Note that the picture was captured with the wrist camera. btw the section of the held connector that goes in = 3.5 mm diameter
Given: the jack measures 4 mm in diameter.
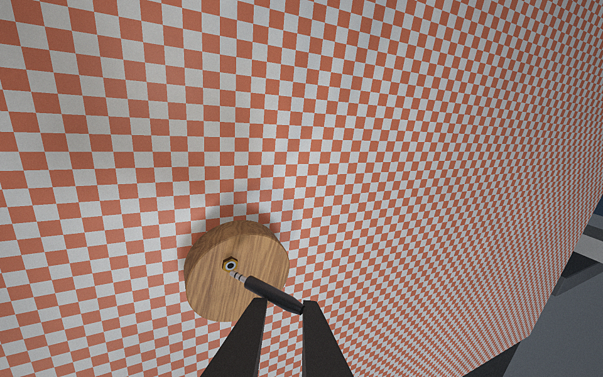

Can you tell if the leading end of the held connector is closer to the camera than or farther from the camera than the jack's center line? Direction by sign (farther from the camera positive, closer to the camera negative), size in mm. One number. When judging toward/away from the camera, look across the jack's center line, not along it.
0

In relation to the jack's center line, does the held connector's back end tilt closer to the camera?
no

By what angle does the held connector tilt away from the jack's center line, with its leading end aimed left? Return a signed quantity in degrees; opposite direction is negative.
+30

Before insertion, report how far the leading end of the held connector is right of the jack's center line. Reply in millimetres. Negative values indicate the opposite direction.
-1

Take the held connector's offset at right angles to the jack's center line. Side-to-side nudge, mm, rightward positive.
1 mm

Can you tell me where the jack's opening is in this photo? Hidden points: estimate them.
(230, 265)

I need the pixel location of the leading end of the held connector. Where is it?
(231, 272)

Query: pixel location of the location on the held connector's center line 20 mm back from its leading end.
(256, 286)

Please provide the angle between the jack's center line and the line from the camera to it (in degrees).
38

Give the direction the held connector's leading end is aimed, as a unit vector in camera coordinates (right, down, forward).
[-0.84, -0.22, 0.49]

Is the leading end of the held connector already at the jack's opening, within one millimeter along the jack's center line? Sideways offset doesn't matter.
no

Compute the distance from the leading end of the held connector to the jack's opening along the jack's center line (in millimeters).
6

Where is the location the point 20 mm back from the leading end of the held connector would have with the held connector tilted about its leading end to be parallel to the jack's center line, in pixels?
(239, 295)

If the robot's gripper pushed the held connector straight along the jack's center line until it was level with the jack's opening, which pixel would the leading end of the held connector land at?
(228, 266)

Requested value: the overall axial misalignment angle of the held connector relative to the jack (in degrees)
31
